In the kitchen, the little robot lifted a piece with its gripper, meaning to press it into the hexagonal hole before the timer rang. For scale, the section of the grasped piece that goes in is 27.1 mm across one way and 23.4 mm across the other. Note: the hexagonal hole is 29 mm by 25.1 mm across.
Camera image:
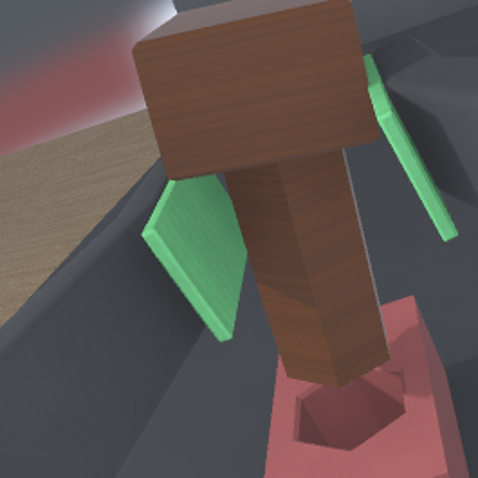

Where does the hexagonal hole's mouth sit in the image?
(349, 403)
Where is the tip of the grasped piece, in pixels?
(338, 355)
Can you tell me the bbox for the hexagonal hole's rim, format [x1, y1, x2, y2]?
[297, 365, 403, 446]
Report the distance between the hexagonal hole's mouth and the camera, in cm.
15.7 cm
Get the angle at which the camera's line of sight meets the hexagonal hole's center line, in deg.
50
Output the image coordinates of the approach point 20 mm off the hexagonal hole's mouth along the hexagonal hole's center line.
(316, 342)
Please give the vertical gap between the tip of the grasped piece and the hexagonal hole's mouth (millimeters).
8.8
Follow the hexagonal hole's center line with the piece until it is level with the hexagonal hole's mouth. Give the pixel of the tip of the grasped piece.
(351, 380)
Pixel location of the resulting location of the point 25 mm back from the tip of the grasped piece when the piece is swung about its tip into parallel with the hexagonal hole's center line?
(297, 272)
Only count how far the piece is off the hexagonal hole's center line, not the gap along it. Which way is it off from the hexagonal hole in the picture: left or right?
Right
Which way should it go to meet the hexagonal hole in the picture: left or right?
Left
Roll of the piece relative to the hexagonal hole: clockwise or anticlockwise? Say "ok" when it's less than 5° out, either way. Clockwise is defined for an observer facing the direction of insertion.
ok
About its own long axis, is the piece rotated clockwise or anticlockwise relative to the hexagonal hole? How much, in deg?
2° anticlockwise
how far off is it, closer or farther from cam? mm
farther, 7.7 mm
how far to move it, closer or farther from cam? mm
closer, 7.7 mm
